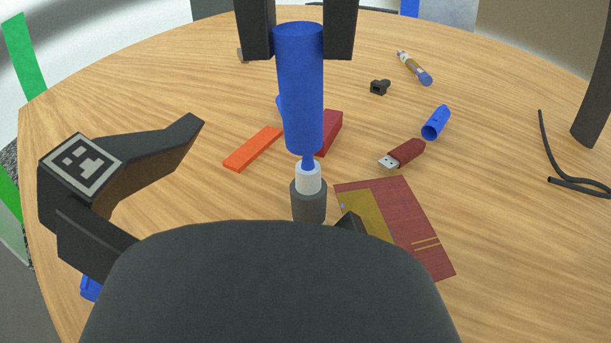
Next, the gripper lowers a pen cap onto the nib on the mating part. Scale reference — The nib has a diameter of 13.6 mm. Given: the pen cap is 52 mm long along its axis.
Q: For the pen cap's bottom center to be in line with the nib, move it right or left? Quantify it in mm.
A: right, 1.4 mm

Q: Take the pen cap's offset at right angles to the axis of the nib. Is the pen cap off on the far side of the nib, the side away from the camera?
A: No

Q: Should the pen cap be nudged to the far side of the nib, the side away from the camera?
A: Yes

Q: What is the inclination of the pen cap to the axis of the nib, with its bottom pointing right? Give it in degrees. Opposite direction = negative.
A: 0.9

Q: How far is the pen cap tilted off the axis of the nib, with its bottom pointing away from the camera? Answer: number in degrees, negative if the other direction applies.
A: 7.1

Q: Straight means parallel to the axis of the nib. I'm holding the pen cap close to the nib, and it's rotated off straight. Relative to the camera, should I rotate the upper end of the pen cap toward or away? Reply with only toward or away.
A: away
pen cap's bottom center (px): (304, 143)
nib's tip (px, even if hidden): (307, 152)
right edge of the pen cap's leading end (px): (322, 142)
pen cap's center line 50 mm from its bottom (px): (297, 32)
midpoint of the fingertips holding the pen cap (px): (298, 54)
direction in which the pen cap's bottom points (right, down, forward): [0.04, 0.65, 0.76]
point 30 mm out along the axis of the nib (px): (306, 92)
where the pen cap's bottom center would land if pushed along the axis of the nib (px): (304, 154)
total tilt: 7.1°
